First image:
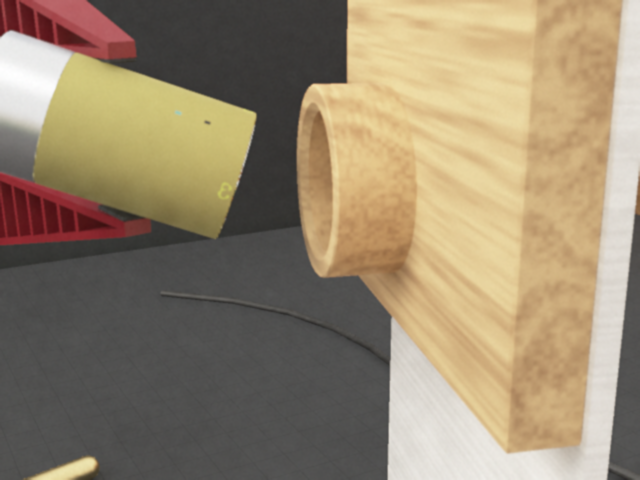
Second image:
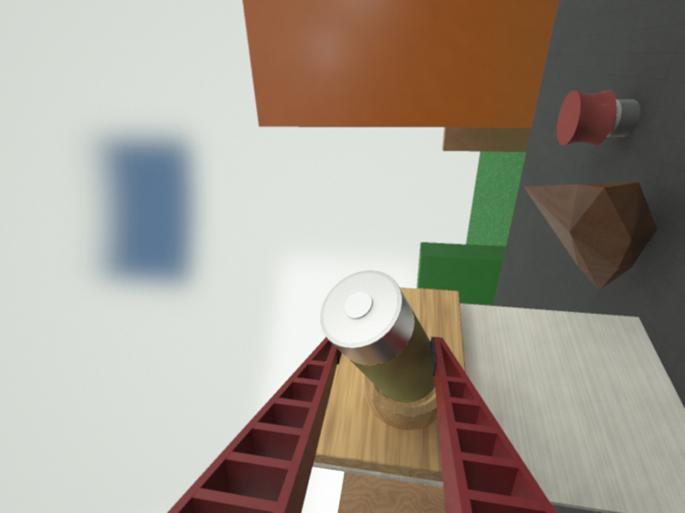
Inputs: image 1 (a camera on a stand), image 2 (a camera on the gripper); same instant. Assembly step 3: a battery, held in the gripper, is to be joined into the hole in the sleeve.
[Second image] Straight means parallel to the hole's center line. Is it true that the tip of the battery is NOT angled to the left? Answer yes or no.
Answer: yes

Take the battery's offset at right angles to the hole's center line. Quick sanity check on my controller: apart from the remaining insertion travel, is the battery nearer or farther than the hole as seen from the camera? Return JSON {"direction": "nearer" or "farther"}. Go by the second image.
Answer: {"direction": "nearer"}

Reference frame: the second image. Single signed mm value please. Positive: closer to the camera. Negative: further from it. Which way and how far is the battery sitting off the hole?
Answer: 7.9

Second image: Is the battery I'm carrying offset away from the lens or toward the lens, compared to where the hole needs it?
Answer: It's offset toward the lens.

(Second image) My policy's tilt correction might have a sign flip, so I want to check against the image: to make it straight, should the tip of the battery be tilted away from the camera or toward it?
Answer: The tip should be tilted toward the camera.
